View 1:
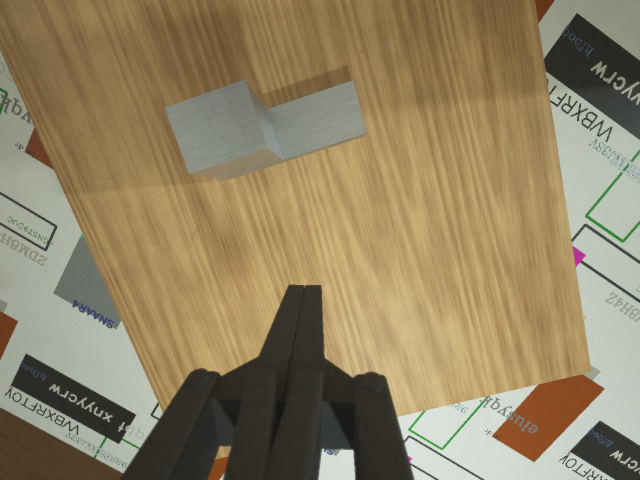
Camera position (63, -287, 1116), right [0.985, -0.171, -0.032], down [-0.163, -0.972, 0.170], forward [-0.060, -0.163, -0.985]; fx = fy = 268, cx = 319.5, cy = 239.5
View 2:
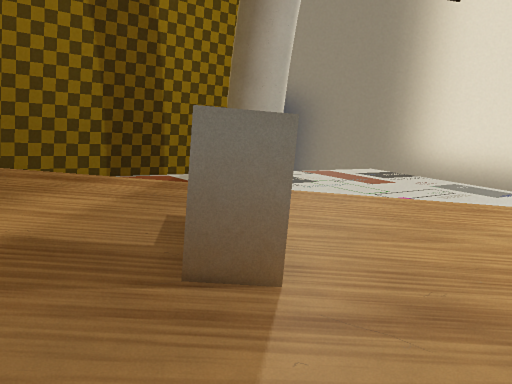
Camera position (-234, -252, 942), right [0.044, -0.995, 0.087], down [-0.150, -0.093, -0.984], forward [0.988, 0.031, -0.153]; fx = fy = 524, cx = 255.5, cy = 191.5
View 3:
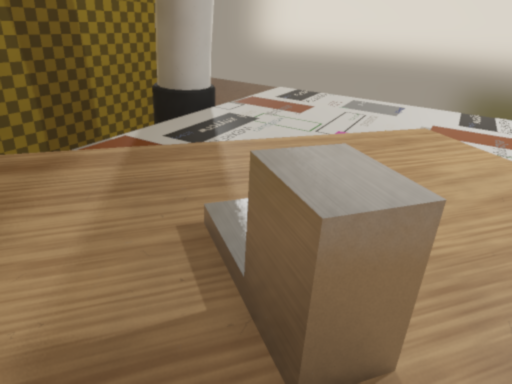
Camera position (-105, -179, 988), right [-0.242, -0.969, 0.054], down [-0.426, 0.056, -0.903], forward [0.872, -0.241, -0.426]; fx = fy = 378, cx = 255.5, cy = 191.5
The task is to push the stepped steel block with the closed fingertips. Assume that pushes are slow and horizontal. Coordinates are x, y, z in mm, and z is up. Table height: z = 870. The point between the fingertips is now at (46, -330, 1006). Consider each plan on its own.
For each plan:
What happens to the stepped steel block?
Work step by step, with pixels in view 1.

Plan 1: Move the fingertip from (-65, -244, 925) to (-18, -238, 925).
Center of mass: (253, 135)
Path: (138, 163) to (200, 142)
The line of the push goes through the center of mass.
That leaves almost no lever to turn it.
Answer: It slides along with almost no turn.

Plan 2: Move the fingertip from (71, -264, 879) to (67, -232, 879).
Center of mass: (253, 135)
Path: (333, 165) to (321, 127)
Looking along the push, its line passes 53 mm right of the center of mass.
Pushing on the right turns it counterclockwise.
Answer: It slides, and turns counterclockwise by about 20° (seen from above).
